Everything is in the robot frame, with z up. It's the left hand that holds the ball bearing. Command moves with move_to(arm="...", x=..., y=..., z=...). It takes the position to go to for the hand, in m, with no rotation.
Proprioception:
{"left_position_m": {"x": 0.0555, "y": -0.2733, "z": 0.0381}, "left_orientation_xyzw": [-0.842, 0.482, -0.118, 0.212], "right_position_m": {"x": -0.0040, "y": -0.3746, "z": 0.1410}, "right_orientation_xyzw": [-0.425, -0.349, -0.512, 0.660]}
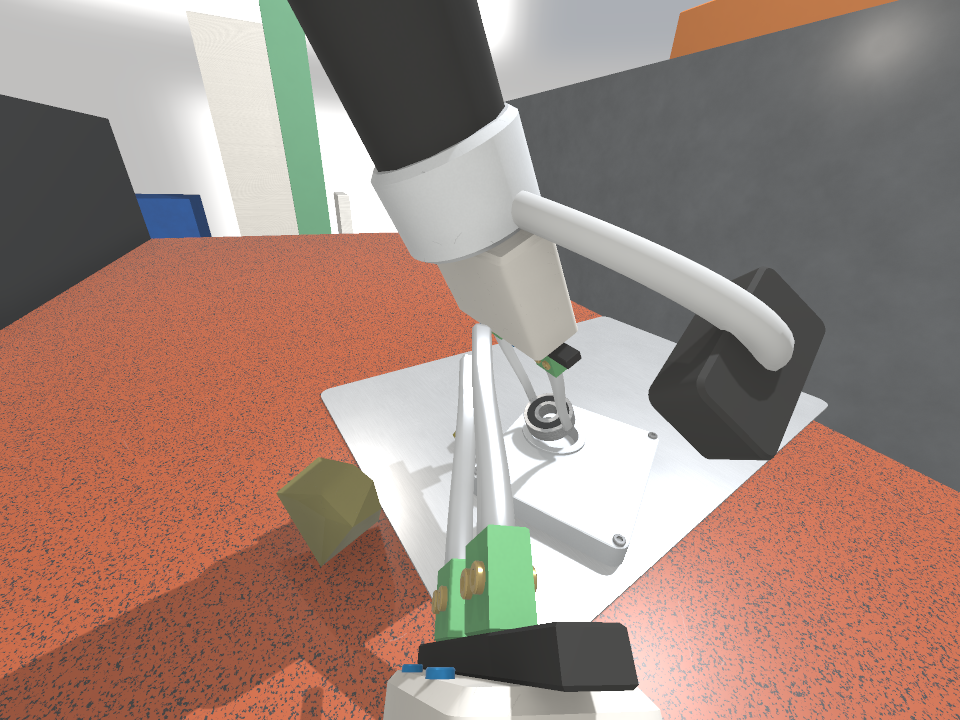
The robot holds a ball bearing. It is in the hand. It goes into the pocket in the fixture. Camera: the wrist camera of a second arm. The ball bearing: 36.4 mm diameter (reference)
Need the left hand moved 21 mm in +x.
move_to(arm="left", x=0.0765, y=-0.2733, z=0.0381)
